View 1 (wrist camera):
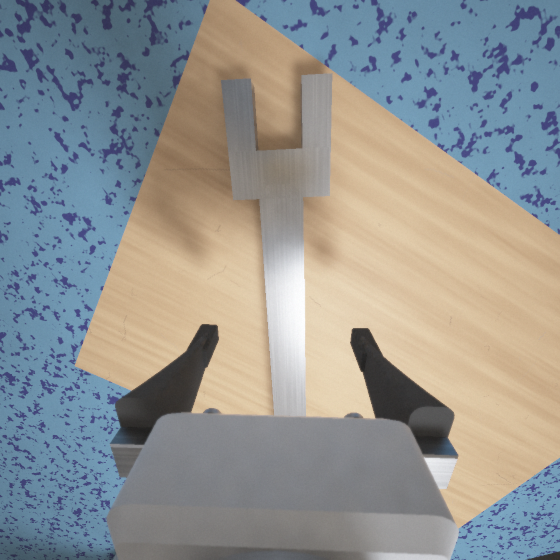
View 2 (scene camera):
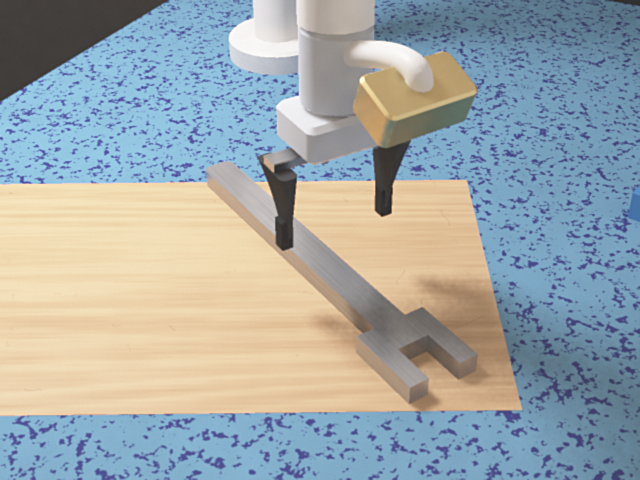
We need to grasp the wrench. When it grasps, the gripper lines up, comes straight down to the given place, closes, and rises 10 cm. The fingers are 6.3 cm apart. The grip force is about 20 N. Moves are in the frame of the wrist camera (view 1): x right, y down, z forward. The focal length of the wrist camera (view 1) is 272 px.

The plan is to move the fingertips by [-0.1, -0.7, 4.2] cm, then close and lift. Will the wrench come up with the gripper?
Yes.
